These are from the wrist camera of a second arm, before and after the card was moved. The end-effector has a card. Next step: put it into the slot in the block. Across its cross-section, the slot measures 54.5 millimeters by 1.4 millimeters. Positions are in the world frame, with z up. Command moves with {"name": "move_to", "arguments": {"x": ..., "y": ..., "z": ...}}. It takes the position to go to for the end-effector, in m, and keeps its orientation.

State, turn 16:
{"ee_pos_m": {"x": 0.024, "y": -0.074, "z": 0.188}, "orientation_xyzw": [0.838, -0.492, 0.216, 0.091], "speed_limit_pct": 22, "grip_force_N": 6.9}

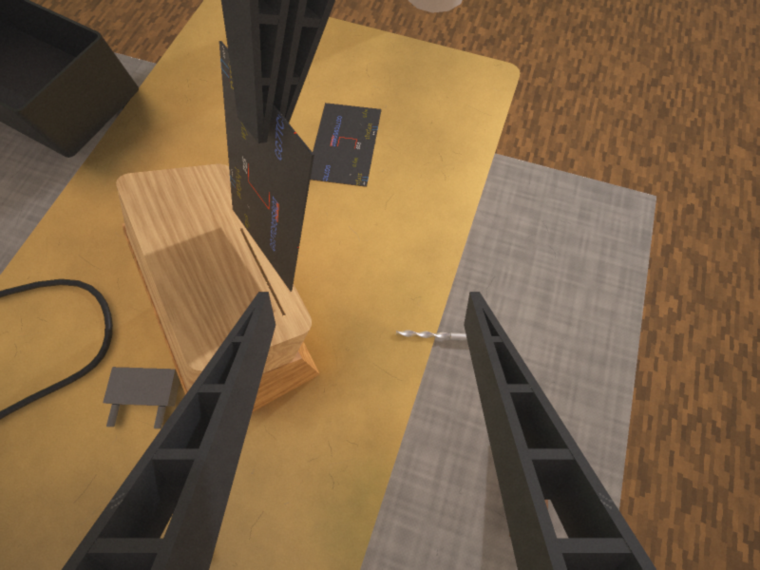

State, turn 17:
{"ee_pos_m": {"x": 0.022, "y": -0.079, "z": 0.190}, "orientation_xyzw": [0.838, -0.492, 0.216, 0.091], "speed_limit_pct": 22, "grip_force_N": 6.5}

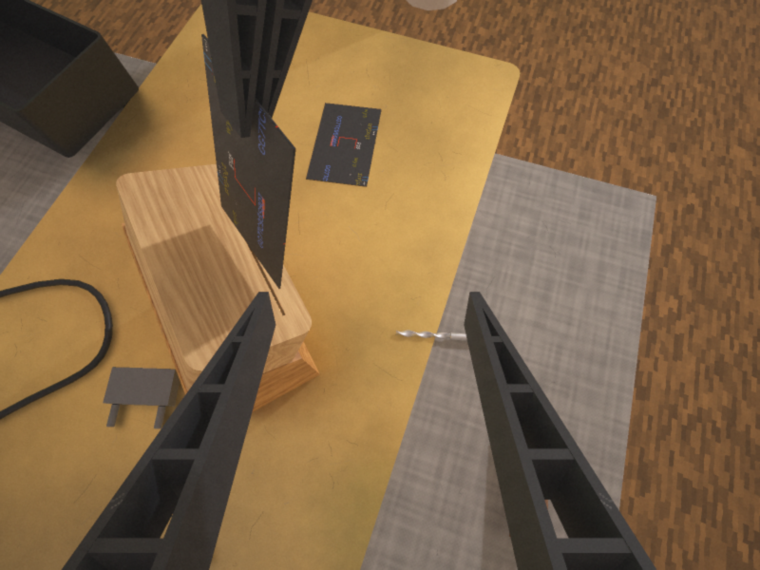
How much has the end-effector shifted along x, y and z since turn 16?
{"x": -0.002, "y": -0.005, "z": 0.002}
